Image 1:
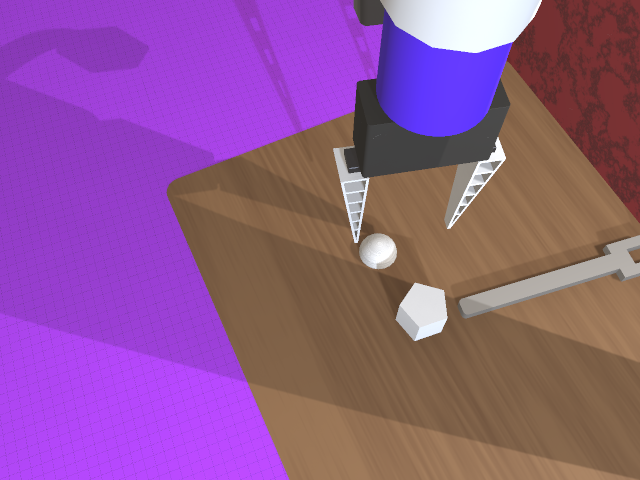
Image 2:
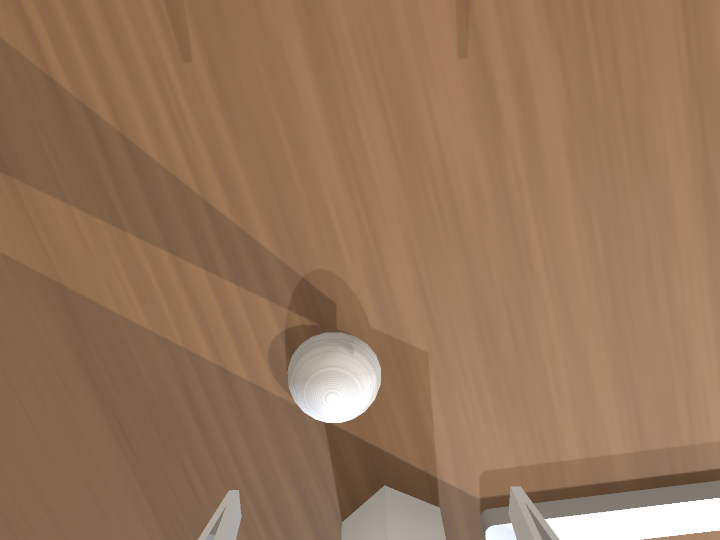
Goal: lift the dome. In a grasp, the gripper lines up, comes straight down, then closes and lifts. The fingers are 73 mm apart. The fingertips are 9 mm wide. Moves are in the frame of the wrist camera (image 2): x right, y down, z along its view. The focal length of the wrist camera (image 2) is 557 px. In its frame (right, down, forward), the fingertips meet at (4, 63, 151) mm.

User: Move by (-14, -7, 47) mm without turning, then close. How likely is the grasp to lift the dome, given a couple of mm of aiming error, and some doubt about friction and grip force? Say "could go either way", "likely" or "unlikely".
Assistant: unlikely
